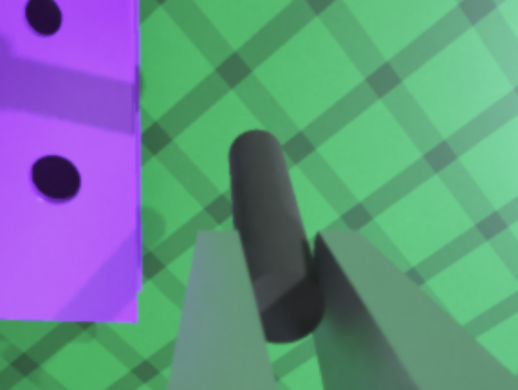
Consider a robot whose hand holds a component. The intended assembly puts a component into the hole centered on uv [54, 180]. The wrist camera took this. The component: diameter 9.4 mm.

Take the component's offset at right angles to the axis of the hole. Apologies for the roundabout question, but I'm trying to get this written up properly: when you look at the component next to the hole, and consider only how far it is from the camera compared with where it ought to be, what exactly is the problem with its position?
It's too close to the camera
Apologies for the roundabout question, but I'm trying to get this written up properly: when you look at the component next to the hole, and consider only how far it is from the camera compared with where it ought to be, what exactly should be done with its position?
Move it farther from the camera
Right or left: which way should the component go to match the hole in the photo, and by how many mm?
Left, 35.4 mm
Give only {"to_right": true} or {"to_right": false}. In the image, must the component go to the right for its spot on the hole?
{"to_right": false}
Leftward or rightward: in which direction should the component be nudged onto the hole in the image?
Leftward
